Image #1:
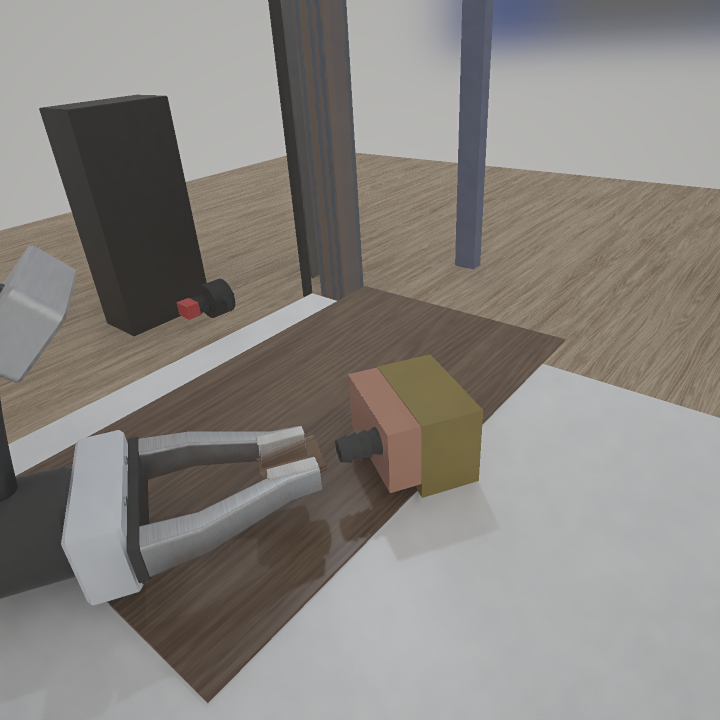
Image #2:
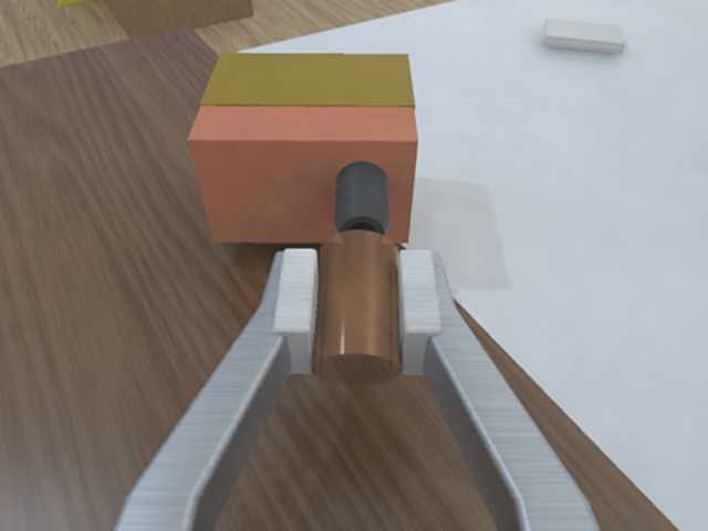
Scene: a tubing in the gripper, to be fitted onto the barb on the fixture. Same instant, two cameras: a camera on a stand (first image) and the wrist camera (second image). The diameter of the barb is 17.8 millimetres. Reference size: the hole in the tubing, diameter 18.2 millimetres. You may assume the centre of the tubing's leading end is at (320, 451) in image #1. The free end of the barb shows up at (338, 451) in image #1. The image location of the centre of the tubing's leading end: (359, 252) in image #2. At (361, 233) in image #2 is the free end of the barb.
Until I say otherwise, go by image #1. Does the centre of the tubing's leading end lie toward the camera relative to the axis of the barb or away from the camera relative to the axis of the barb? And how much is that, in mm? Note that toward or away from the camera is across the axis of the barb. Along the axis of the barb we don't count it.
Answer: 0.8 mm toward

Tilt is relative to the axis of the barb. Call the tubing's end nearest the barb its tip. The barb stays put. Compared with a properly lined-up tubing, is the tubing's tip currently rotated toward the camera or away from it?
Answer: The tip is rotated 9° toward the camera.

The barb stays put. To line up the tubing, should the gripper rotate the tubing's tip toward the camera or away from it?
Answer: Rotate the tip 9° away from the camera.

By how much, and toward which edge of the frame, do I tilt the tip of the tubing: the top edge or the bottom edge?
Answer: 9° toward the bottom edge
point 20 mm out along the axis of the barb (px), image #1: (306, 459)
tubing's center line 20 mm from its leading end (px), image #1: (289, 465)
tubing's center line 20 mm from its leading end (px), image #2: (357, 313)
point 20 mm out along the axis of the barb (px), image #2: (362, 281)
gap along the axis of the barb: 10.7 mm
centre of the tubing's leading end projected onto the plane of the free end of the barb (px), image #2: (359, 227)
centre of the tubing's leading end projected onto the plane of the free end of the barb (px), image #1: (337, 447)

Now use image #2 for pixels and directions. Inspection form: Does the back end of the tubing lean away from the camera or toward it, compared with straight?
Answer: The back end leans 12° away from the camera.

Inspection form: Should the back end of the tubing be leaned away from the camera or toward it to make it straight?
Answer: The back end should be leaned 12° toward the camera.

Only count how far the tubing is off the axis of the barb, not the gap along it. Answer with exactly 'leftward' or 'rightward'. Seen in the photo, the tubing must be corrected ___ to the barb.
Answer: rightward

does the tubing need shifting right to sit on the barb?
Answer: yes
